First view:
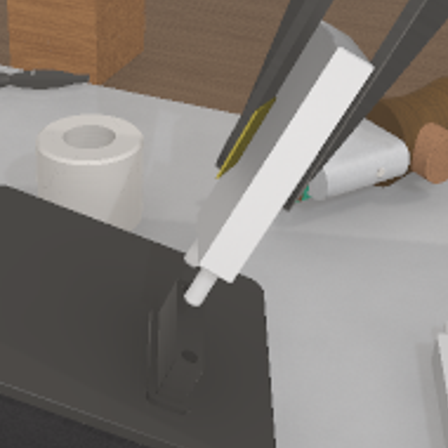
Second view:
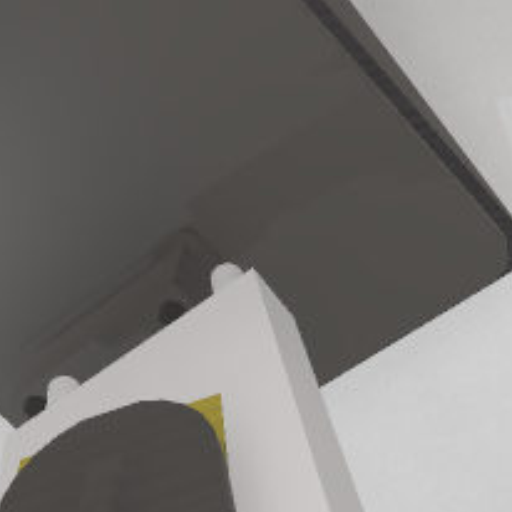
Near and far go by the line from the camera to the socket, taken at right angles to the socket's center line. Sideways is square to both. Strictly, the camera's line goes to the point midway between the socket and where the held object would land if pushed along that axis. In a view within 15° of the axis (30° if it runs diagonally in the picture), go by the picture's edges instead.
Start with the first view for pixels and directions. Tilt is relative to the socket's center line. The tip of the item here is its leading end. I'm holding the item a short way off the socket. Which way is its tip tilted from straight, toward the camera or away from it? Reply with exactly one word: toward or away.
toward
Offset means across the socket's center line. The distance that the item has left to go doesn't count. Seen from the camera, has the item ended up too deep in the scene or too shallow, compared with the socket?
Too deep
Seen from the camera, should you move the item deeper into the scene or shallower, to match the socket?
Shallower
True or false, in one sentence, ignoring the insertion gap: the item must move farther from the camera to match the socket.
False, it must not move farther from the camera.
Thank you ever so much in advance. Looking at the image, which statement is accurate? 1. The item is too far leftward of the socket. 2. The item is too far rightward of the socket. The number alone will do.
1
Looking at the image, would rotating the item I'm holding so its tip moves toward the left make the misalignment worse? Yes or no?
Yes
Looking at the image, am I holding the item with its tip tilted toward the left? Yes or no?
Yes
